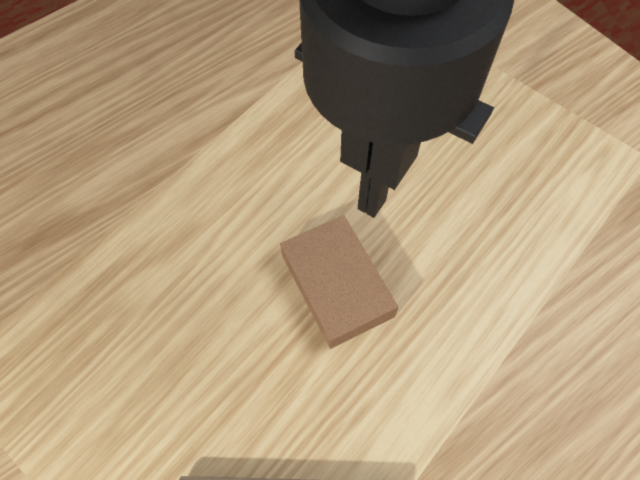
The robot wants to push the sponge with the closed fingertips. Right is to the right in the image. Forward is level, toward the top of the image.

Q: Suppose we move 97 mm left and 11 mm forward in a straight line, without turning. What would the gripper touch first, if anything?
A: Nothing
